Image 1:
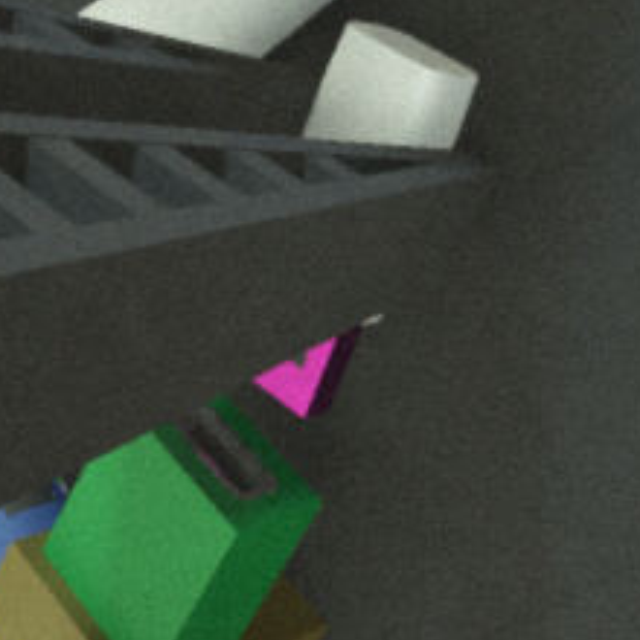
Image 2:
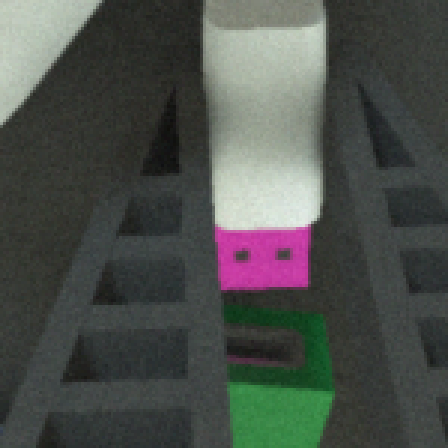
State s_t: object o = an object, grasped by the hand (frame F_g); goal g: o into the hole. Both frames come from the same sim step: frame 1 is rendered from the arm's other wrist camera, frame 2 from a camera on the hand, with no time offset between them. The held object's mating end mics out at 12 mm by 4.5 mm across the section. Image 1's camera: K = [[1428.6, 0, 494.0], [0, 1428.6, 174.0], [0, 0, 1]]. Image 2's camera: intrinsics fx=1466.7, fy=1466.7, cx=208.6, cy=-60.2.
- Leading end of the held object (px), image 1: (278, 388)
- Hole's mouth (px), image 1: (222, 450)
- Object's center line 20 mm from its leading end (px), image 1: (341, 229)
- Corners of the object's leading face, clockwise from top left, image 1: (228, 363), (255, 358), (328, 413), (302, 419)
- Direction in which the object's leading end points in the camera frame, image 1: [-0.38, 0.89, 0.24]
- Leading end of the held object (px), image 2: (260, 277)
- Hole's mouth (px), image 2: (249, 344)
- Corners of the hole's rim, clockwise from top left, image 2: (202, 325), (294, 334), (298, 363), (203, 354)
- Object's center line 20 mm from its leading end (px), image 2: (262, 153)
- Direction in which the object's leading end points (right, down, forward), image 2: [0.01, 0.88, 0.48]
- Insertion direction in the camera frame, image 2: [-0.18, 0.84, 0.51]
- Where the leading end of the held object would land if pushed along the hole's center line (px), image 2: (248, 323)
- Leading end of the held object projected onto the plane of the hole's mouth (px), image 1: (246, 443)
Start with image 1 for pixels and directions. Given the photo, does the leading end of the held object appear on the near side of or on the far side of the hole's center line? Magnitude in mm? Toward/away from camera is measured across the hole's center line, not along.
3.2 mm to the far side
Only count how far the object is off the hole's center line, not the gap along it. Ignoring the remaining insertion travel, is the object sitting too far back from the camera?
Yes.
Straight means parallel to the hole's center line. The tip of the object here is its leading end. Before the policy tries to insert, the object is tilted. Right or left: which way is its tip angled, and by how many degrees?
Right, 7 degrees
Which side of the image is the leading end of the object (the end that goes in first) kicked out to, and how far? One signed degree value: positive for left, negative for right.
-7°
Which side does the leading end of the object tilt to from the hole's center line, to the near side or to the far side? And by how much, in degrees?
8° to the near side
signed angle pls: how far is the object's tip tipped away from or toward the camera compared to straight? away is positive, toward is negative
-8°
